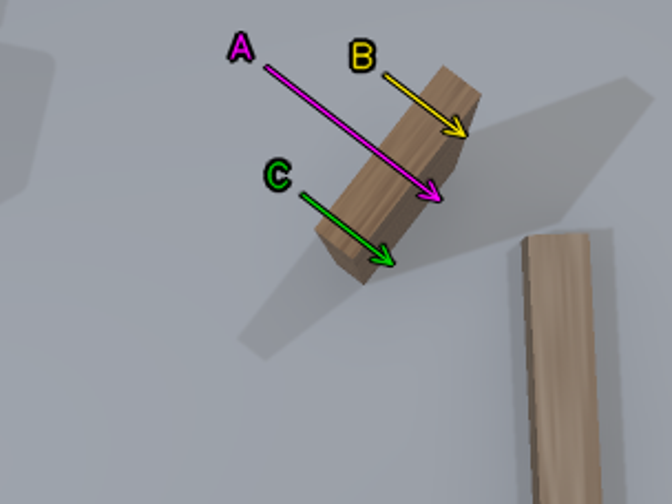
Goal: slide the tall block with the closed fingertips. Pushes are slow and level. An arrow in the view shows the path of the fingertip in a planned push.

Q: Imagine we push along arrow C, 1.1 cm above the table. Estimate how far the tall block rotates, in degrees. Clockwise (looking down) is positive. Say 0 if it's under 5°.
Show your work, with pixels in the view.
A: The push goes from [302, 194] to [391, 263].
In the view, it goes mostly right.
The center of mass is at [396, 194]. Projected to the push's height, it's at [396, 213].
The push's line passes below the center of mass.
Pushing right, below the center of mass, turns it counterclockwise.
Answer: -40
